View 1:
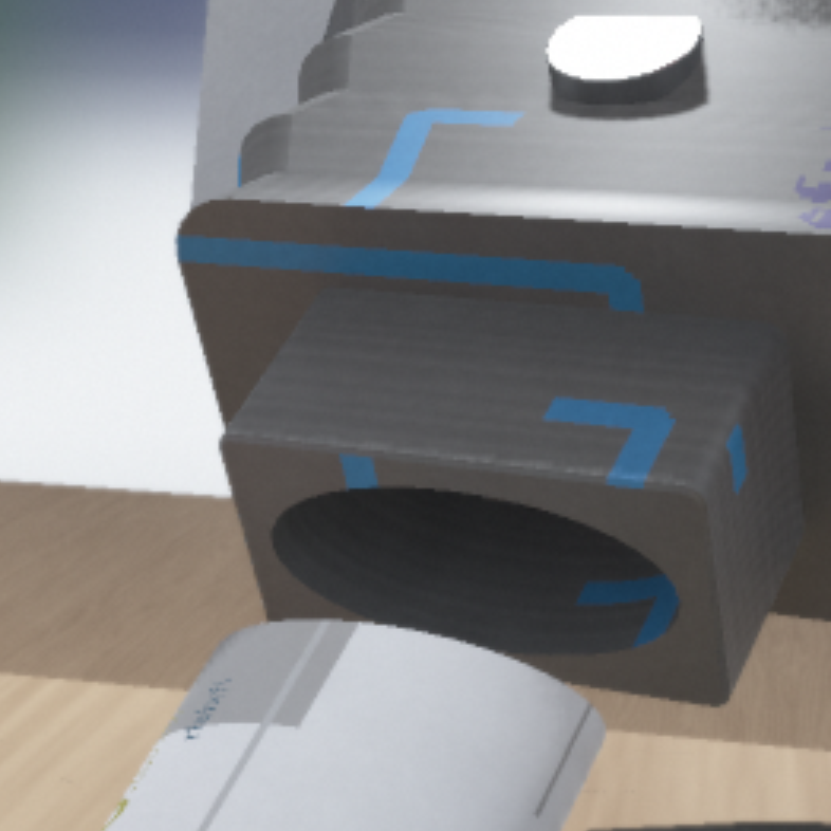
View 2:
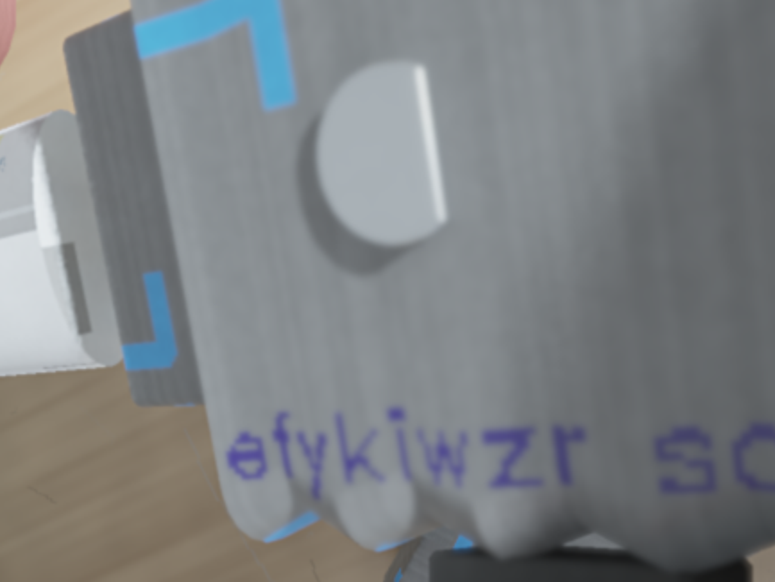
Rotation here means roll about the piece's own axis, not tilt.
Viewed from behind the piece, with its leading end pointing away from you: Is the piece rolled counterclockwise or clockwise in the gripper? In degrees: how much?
15° counterclockwise

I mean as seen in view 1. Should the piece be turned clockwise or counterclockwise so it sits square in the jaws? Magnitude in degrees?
15° counterclockwise

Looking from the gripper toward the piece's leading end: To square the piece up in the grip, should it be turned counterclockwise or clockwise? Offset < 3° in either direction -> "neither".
clockwise

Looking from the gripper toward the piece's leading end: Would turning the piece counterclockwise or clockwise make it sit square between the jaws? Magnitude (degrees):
15° clockwise
